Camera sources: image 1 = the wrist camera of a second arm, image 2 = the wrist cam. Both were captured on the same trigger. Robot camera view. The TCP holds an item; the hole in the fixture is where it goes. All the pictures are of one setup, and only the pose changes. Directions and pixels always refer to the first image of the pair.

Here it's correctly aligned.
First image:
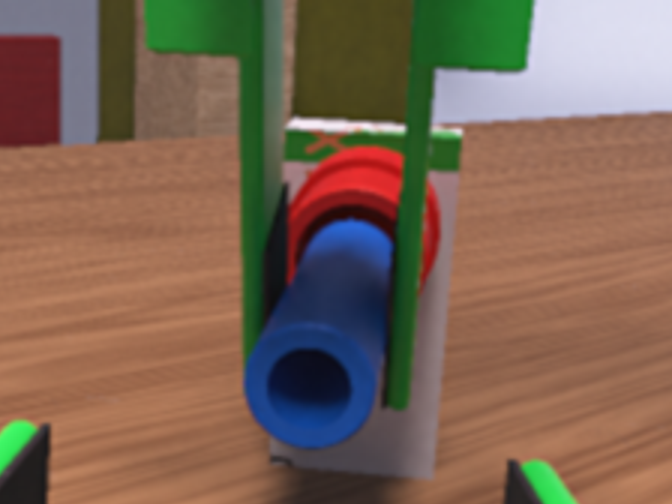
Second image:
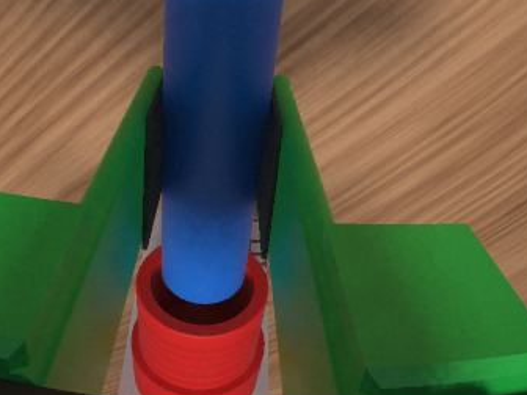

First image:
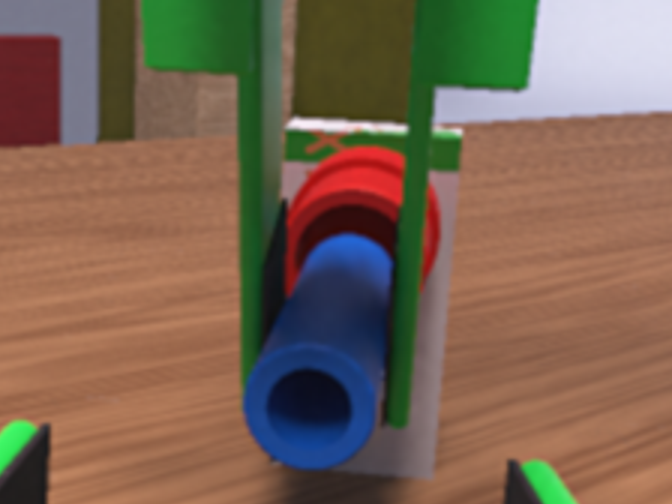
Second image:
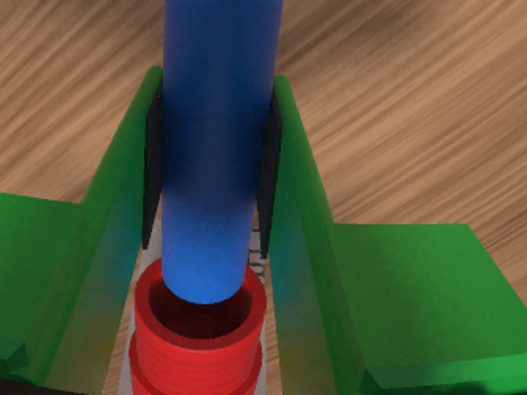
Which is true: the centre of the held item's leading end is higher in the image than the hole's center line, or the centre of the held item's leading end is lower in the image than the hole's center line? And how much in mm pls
2.2 mm lower
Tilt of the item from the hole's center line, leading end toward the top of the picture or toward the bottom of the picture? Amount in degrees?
0°
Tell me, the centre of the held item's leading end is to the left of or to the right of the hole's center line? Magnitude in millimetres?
0.2 mm left
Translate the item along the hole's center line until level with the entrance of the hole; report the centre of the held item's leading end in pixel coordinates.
[351, 273]

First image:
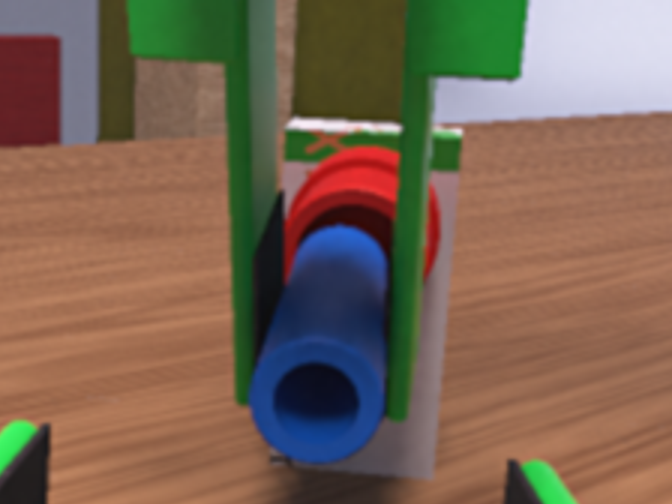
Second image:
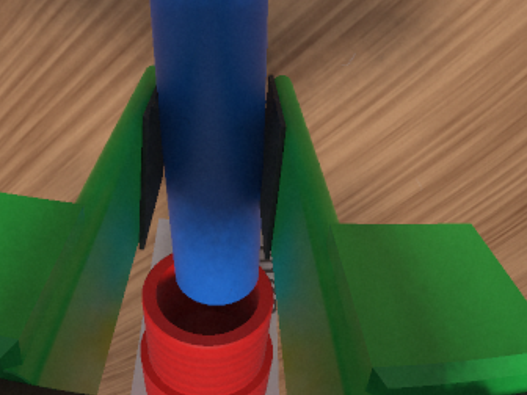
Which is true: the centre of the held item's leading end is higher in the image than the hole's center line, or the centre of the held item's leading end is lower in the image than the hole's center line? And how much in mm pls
0.7 mm lower
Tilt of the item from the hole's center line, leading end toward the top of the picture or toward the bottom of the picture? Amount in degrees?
0°
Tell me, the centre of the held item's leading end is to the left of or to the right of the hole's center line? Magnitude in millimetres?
1.8 mm left
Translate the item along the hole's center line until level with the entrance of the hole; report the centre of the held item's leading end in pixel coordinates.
[342, 265]

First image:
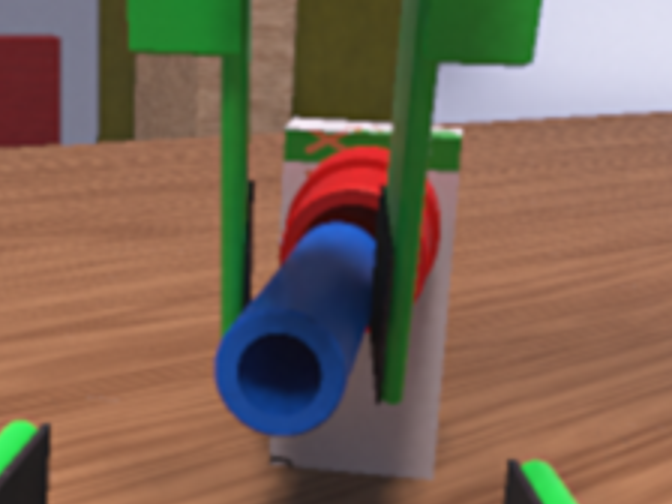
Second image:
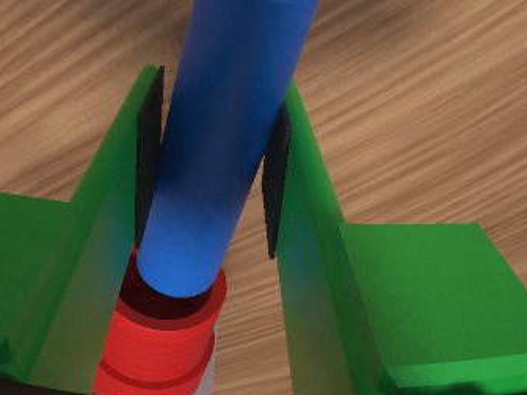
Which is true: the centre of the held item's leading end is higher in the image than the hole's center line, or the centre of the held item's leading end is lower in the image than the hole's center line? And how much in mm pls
0.4 mm lower
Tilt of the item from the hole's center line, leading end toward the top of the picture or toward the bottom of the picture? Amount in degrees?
2° down
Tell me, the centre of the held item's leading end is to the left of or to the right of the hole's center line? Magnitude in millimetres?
2.3 mm left
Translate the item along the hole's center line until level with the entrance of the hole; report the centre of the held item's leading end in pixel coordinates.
[340, 263]

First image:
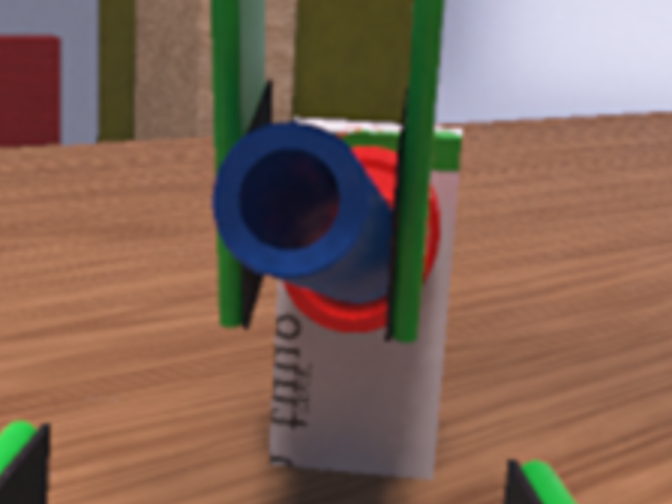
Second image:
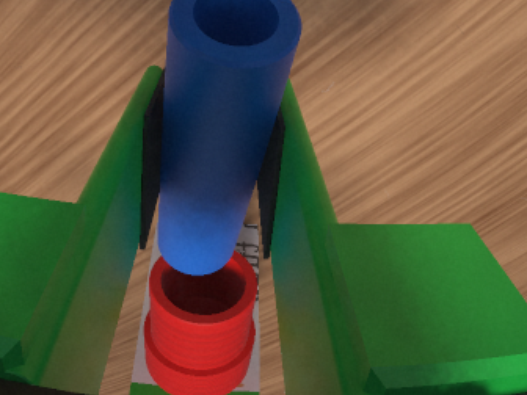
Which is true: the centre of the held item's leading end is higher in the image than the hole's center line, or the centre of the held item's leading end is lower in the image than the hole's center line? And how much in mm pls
7.8 mm higher
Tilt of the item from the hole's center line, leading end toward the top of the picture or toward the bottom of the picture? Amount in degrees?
17° down
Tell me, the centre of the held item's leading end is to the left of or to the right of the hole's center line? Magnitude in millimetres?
2.6 mm right
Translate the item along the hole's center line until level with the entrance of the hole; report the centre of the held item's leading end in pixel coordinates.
[367, 220]

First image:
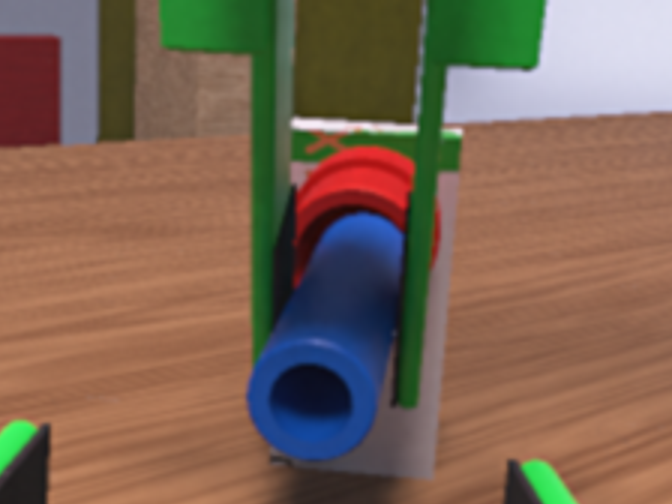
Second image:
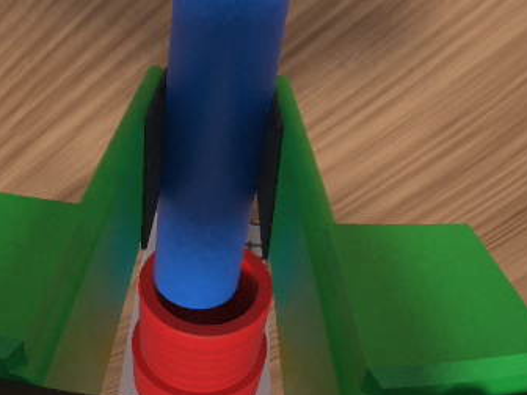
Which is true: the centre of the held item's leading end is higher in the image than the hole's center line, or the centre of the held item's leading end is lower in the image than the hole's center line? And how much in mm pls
1.1 mm higher
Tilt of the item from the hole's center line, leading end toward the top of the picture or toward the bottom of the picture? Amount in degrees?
3° up
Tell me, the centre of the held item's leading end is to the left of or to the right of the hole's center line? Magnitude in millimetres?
2.2 mm right
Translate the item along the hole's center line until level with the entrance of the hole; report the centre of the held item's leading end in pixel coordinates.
[364, 256]
